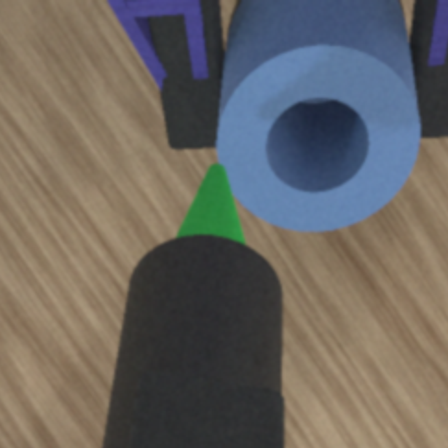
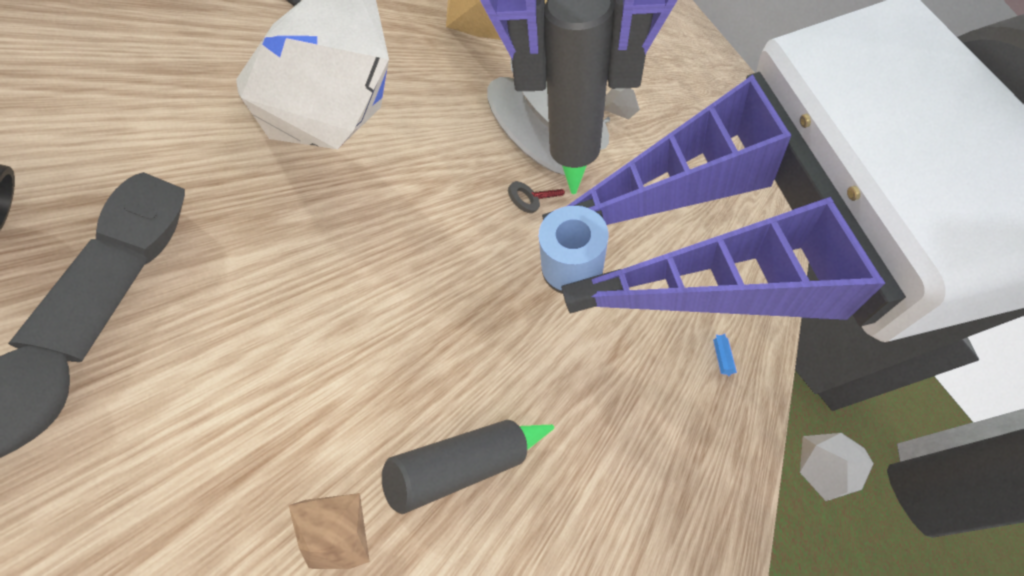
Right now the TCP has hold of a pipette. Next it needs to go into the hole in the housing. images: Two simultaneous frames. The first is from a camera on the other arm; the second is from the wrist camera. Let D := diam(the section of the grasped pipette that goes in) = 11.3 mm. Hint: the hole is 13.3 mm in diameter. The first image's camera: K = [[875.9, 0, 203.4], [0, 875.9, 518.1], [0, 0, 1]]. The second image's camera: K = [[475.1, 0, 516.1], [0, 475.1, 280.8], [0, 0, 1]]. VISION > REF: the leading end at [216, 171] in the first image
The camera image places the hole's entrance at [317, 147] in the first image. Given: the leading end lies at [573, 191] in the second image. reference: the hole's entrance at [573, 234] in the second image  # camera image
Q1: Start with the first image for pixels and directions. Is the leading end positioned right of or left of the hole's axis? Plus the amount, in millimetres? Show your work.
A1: Leading end at [216, 171], hole at [317, 147]
Gap along the axis ≈ 9.0 mm
Pushed straight in, it lands at [220, 129]
Its miss has a component of 96.9 px left
Scale that way ≈ 7.76 px/mm
Offset = 96.9 / 7.76 = 12.5 mm
So: Left, 12.5 mm

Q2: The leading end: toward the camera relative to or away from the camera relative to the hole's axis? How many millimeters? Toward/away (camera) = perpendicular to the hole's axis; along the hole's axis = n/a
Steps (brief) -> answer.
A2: The first image: leading end at [216, 171], hole at [317, 147]
The second image: leading end at [573, 191], hole at [573, 234]
Let g be the gap along the axis, d the offset away from the first image's camera, and s the offset to the right in the first image
s ≈ -12.5 mm
In the first image it looks 1.9 mm out along the axis: 0.53 g + 0.84 d + 0.08 s = 1.9
In the second image it looks 15.5 mm out along the axis: 0.54 g - 0.17 d - 0.82 s = 15.5
Solving: g = 9.0 mm, d = -2.2 mm
So: Toward, 2.2 mm
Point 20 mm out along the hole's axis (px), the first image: [318, 246]
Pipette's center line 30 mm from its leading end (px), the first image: [201, 344]
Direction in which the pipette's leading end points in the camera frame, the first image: [0.06, -0.82, 0.57]
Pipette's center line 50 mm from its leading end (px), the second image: [576, 80]
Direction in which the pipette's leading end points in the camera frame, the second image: [0.09, 0.46, 0.89]
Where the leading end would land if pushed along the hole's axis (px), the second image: [573, 206]
